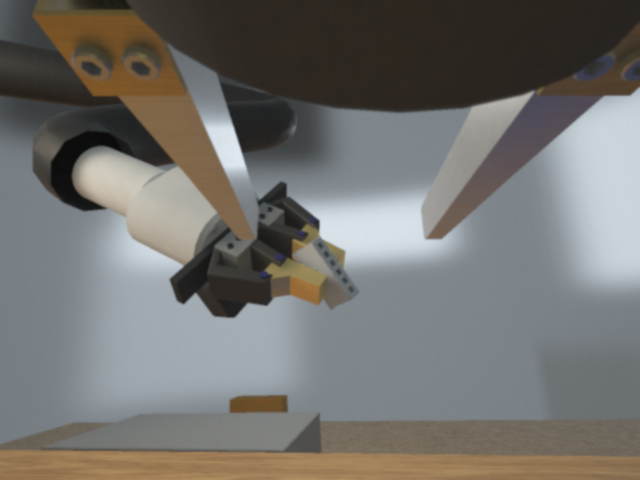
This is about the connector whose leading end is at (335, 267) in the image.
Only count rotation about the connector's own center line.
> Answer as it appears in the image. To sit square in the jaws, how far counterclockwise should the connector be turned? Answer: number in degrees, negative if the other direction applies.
12
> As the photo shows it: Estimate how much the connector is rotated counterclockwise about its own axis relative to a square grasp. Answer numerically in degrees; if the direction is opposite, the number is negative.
-12
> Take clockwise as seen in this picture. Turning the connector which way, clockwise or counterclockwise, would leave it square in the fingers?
Counterclockwise
